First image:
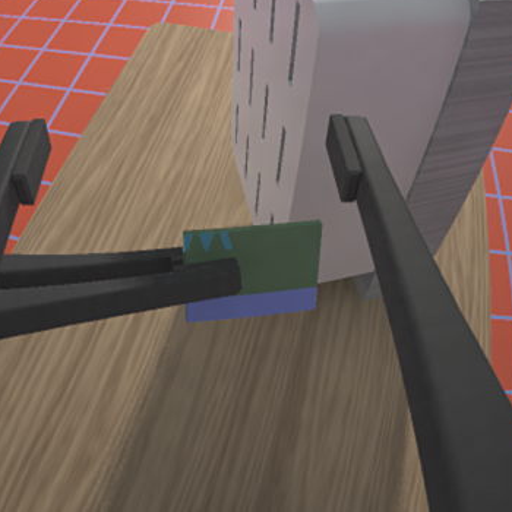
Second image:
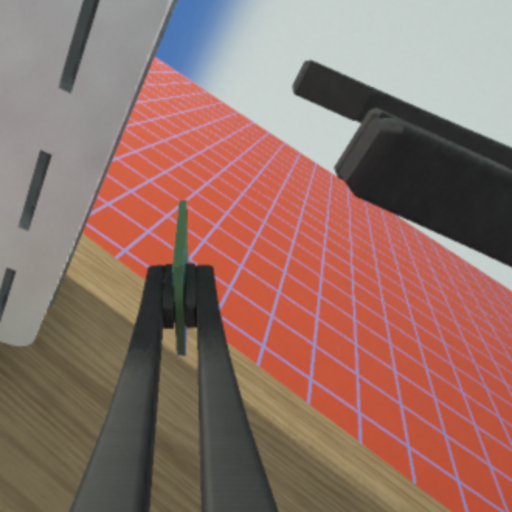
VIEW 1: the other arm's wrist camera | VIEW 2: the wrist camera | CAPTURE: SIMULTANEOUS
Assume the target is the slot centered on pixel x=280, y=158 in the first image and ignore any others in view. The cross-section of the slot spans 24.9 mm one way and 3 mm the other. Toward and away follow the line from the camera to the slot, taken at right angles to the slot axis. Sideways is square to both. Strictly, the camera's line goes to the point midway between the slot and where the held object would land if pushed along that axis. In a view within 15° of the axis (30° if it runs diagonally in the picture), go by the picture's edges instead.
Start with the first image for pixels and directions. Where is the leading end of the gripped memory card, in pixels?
[317, 266]
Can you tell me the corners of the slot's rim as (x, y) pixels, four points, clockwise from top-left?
[283, 124], [285, 131], [278, 188], [275, 181]
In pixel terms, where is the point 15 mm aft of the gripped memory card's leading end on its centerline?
[256, 272]
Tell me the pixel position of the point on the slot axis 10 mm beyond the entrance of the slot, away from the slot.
[247, 162]
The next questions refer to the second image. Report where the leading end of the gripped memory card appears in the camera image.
[184, 240]
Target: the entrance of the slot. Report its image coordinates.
[33, 193]
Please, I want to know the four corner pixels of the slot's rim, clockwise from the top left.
[40, 149], [52, 154], [28, 231], [17, 227]
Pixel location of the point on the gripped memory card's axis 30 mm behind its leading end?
[180, 308]
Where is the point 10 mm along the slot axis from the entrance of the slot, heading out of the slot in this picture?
[20, 212]
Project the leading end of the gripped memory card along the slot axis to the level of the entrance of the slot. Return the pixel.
[184, 236]
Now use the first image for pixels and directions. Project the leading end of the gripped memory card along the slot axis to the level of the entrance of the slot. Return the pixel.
[326, 264]
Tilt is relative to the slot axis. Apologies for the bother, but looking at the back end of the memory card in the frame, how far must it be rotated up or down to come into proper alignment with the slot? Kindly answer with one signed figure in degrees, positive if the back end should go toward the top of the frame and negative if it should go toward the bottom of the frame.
-4°
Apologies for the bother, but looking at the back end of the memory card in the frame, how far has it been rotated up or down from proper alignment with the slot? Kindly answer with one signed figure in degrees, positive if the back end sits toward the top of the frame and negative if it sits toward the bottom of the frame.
+4°
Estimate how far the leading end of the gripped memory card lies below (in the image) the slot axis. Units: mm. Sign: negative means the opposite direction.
30.0
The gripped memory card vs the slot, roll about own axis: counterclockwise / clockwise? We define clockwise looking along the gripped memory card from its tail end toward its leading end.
counterclockwise
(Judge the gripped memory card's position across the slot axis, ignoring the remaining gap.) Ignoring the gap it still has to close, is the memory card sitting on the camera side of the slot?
Yes
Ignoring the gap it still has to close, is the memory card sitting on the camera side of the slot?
Yes
